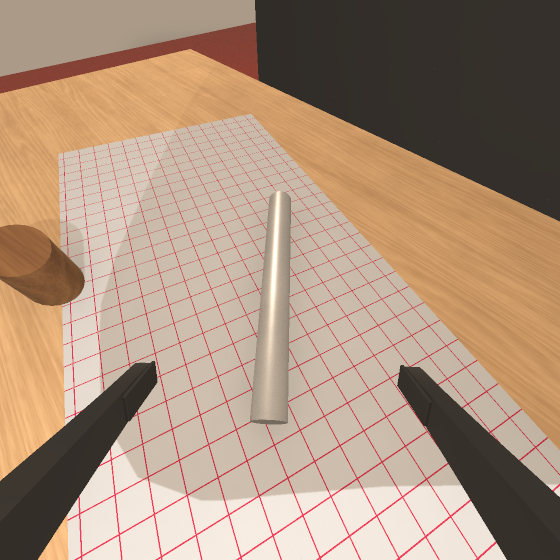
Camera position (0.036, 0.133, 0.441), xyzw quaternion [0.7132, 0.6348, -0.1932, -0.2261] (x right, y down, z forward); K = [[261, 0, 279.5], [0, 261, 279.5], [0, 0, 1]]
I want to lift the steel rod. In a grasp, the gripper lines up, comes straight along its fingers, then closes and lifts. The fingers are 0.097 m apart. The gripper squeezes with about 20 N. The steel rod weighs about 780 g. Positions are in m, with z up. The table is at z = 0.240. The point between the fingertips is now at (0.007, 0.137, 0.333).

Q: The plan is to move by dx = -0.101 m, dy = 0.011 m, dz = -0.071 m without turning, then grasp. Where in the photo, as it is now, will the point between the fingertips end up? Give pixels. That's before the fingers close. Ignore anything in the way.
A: (276, 272)

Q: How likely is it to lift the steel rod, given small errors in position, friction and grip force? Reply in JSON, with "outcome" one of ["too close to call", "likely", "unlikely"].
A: {"outcome": "unlikely"}

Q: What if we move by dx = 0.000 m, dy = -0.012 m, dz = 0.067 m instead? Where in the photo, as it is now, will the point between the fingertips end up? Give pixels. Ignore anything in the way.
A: (215, 281)

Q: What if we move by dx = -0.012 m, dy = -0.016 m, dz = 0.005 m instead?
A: (235, 343)

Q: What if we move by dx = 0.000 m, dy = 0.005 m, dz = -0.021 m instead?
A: (288, 384)

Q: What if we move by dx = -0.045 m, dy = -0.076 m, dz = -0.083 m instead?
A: (168, 354)

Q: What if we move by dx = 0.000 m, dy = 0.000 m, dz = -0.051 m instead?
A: (277, 398)

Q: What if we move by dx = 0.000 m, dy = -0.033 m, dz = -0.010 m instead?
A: (199, 389)

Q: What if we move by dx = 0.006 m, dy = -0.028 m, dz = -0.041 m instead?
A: (224, 414)
